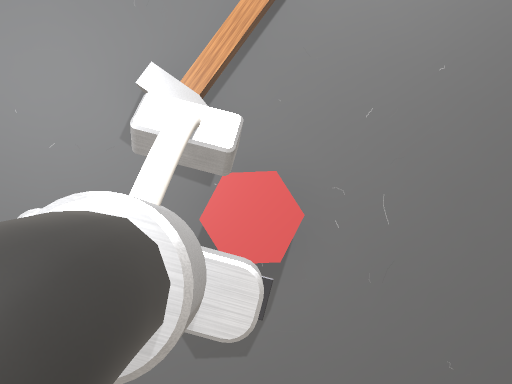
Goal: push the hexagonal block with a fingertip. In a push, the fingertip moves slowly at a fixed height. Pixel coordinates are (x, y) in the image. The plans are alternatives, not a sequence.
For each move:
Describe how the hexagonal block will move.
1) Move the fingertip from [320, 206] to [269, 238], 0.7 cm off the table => It slides, and turns clockwise by about 30° (seen from above).
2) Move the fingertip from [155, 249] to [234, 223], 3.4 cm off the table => It slides along with almost no turn.
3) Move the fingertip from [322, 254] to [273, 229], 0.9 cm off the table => It slides along with almost no turn.
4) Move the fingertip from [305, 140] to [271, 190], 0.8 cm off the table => It slides along with almost no turn.
